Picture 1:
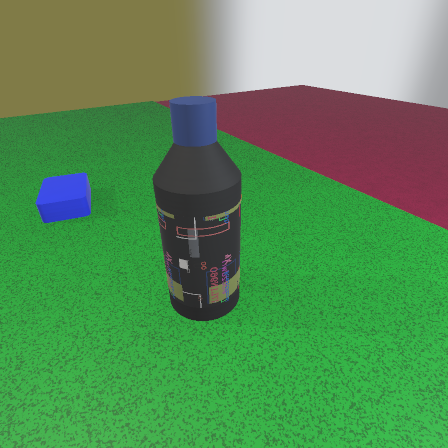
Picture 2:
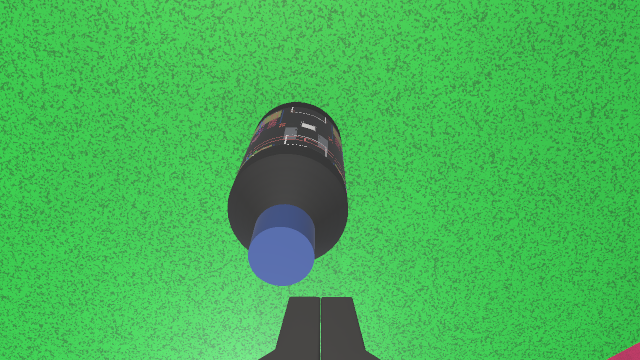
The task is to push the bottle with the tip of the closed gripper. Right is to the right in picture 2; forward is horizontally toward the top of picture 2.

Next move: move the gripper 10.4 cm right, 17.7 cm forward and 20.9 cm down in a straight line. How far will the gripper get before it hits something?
All the way
